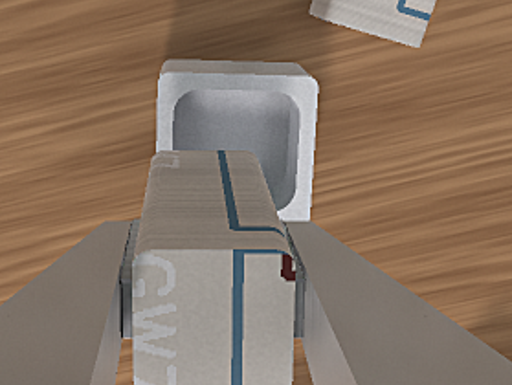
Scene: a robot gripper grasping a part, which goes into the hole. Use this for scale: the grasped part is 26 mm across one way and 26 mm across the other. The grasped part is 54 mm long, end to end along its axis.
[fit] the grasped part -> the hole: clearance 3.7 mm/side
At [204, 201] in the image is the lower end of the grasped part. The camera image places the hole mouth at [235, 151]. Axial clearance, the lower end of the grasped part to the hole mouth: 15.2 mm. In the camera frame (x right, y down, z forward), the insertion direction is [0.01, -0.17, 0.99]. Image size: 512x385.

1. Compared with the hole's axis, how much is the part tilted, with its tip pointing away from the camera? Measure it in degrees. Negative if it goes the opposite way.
0
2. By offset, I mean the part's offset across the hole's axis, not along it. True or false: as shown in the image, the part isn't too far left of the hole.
False
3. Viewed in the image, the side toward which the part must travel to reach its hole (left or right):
Right
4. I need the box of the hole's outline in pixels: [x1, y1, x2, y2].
[170, 88, 301, 213]
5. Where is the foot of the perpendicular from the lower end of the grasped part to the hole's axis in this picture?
[239, 170]
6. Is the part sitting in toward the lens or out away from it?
out
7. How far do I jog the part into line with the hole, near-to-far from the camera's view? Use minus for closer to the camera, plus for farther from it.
-6.7 mm
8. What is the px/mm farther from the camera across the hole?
3.6
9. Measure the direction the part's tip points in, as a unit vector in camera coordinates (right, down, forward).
[0.00, -0.17, 0.99]
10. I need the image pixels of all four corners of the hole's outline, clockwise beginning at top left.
[173, 88], [301, 92], [294, 213], [170, 209]
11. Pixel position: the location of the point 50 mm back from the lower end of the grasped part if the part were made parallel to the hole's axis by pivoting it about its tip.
[210, 313]
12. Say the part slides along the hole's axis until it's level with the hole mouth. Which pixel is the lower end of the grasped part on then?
[203, 180]
